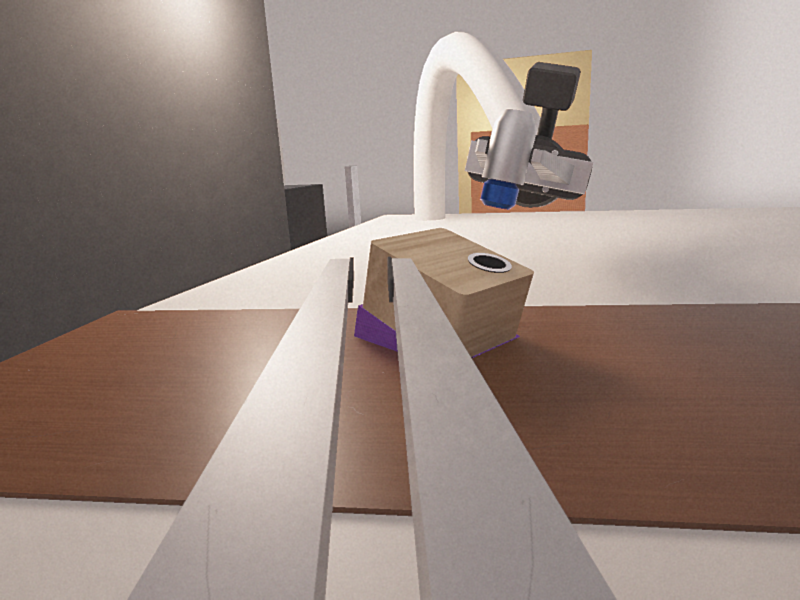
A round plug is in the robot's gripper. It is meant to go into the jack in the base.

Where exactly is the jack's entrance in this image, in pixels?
(489,261)
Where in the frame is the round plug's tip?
(496,207)
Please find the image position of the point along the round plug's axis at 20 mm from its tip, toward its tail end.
(505,169)
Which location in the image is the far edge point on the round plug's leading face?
(496,207)
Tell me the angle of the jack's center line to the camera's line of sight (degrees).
69
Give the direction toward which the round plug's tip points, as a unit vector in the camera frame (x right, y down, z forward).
[-0.19, 0.95, 0.24]
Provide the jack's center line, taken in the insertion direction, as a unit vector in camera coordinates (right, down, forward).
[-0.14, 0.88, 0.46]
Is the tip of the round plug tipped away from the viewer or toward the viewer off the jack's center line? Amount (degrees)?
14° toward
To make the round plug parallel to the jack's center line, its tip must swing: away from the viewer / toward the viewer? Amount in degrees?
14° away
